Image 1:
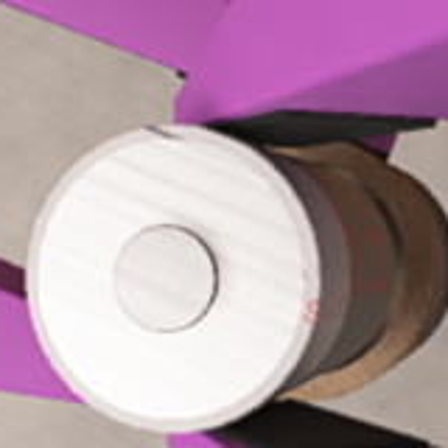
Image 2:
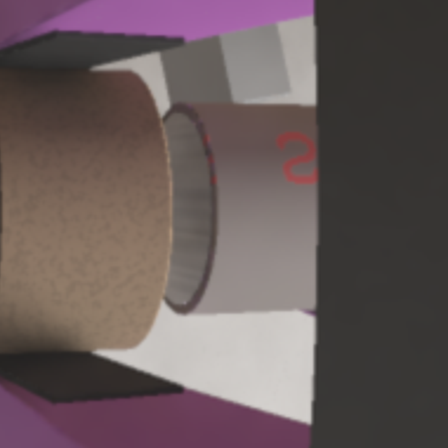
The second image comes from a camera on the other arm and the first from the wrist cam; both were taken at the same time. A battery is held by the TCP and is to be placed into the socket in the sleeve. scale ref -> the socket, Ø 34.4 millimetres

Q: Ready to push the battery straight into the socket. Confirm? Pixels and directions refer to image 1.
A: Yes. It's lined up and straight, so slide it straight in.
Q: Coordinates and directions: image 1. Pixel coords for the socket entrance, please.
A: [299, 269]
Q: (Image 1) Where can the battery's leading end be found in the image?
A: [288, 269]
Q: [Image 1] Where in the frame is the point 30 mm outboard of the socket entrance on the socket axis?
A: [254, 273]
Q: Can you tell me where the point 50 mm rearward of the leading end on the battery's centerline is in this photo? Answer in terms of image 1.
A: [196, 276]
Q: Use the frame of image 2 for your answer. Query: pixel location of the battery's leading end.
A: [176, 208]
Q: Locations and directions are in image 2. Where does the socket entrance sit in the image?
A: [127, 209]
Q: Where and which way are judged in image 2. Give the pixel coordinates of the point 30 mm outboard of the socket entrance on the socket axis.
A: [303, 207]
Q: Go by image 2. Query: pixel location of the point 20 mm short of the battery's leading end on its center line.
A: [292, 207]
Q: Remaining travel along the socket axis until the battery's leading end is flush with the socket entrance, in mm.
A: 8 mm
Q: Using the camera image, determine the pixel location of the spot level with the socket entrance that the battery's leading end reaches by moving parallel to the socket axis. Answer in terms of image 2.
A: [127, 209]
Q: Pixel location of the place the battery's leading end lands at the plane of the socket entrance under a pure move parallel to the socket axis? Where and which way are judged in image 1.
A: [299, 268]
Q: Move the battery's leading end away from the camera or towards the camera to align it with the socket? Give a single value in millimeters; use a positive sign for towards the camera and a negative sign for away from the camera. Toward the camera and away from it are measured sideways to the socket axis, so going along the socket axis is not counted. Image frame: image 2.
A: 0
